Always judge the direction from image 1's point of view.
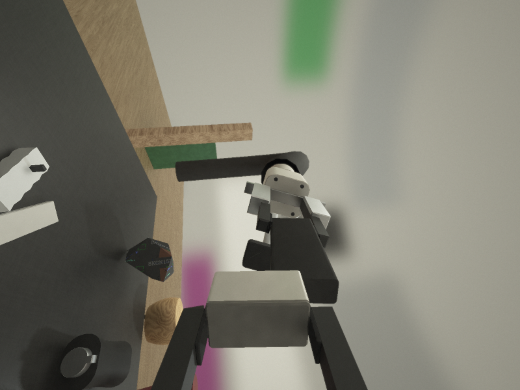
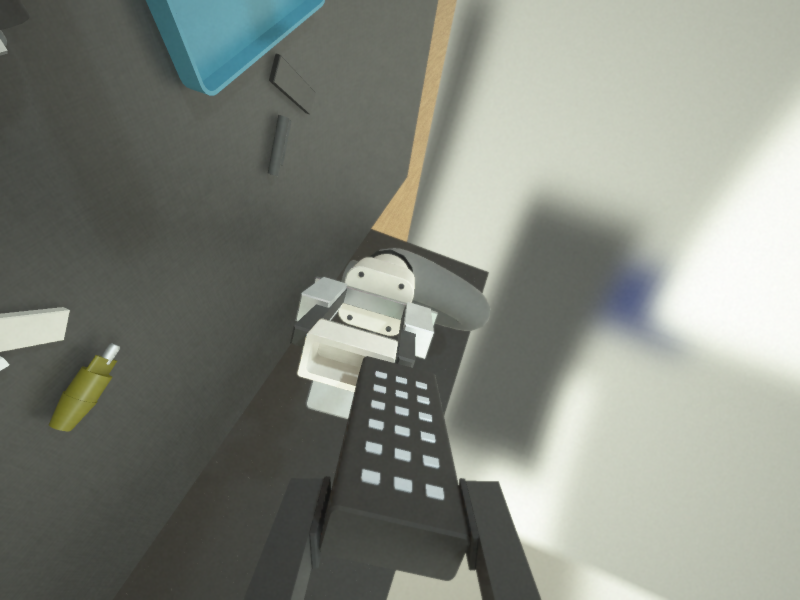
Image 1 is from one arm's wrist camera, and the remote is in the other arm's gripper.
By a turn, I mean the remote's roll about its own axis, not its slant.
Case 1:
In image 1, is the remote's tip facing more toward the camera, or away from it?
toward

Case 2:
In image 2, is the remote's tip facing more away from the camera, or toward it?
away

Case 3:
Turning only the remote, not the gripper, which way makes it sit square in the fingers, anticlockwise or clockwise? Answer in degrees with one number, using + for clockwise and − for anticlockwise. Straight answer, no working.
+15

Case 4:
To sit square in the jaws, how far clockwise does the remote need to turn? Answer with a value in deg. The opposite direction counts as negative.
+15
